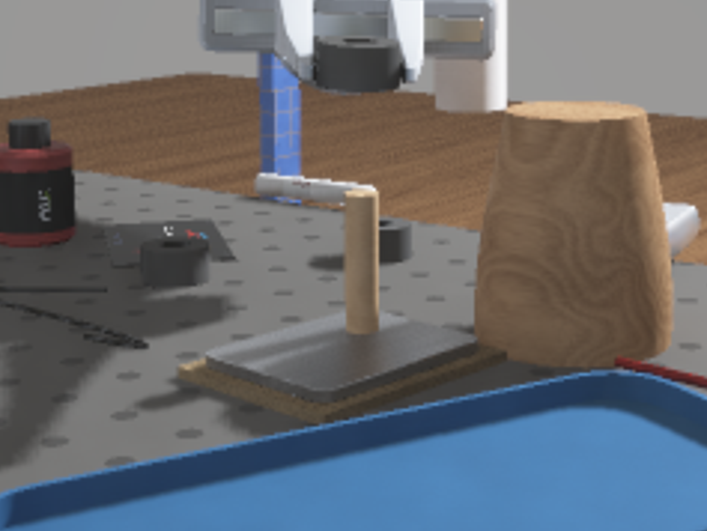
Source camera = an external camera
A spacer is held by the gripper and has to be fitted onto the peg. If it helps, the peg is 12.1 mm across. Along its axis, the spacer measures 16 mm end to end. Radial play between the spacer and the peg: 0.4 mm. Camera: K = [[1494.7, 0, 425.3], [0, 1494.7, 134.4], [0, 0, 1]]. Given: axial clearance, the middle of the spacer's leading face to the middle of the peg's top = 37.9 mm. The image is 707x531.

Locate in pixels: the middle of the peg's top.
x=361, y=192

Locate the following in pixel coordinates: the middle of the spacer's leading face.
x=357, y=85

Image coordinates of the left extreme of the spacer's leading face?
x=316, y=83

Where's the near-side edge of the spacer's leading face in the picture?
x=357, y=92

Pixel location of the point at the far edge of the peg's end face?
x=361, y=189

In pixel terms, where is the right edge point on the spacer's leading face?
x=399, y=87

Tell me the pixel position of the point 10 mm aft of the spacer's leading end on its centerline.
x=358, y=57

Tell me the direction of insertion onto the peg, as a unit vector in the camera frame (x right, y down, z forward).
[0.00, 0.99, 0.16]

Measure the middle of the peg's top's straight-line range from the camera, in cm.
52.6 cm

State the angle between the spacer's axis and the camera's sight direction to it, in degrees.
80

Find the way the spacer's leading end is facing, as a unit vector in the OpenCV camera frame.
[-0.05, 0.98, 0.20]

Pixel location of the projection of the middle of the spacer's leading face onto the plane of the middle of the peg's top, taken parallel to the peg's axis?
x=358, y=192

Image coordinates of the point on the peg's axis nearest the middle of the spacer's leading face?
x=360, y=85

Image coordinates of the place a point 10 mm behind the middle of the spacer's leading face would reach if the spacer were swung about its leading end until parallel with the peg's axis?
x=357, y=56

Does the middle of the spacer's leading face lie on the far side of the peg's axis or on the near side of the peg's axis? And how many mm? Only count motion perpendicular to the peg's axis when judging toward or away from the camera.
Can't tell exactly from this view: probably between 6.0 mm to the near side and 17.0 mm to the far side. A closer look or another angle would help.

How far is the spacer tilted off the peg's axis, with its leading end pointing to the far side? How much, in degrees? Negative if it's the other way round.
3
